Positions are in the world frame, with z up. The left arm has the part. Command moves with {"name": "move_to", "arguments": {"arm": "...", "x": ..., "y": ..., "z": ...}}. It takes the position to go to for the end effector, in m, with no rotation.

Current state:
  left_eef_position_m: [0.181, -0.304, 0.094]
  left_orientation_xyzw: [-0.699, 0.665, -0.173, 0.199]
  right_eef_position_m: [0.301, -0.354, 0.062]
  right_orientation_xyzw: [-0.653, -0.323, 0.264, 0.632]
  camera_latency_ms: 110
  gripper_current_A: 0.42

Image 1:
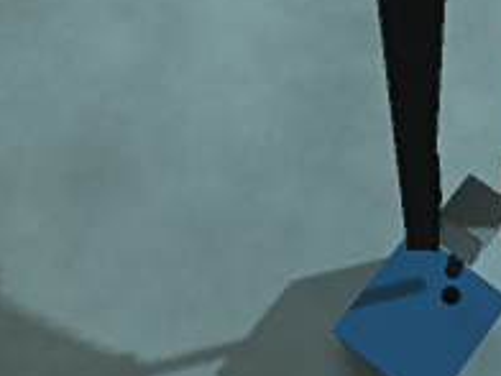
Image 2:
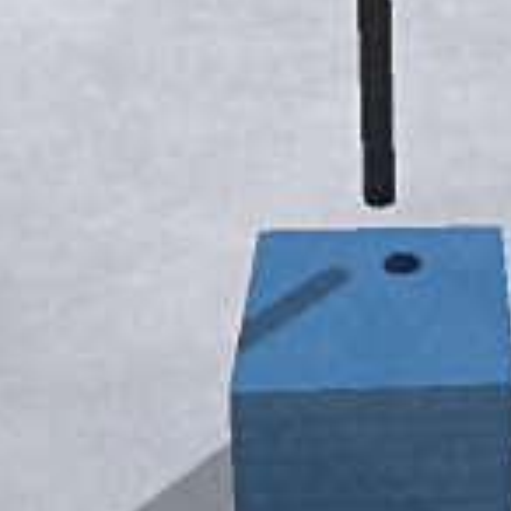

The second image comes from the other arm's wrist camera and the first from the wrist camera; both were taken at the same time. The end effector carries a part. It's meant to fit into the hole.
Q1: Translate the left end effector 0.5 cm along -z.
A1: {"name": "move_to", "arguments": {"arm": "left", "x": 0.181, "y": -0.304, "z": 0.089}}
